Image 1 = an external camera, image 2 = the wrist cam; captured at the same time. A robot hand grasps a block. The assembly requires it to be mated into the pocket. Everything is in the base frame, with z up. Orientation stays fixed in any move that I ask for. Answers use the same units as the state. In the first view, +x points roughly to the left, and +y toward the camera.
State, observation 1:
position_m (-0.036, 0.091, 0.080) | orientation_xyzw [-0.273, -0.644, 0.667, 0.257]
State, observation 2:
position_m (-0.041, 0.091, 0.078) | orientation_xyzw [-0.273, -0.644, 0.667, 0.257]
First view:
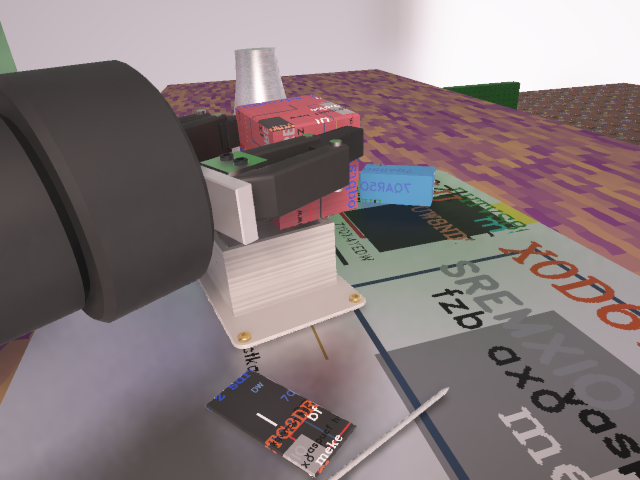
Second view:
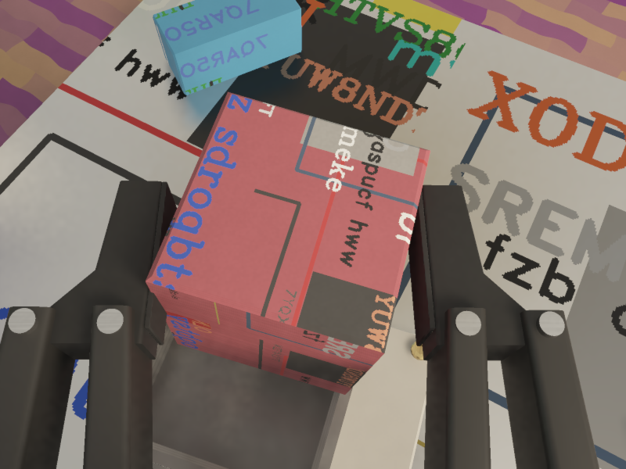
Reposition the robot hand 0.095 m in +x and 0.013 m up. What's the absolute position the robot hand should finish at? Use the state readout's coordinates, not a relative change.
(0.054, 0.091, 0.091)
